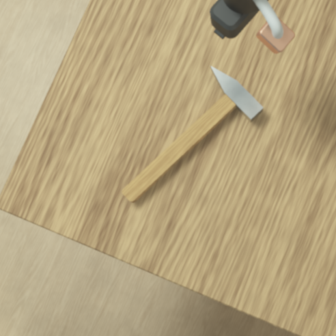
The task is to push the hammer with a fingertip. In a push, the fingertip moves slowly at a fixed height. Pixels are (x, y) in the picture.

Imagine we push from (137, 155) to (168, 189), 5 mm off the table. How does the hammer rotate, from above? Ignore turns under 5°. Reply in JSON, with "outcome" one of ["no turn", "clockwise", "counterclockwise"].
{"outcome": "counterclockwise"}
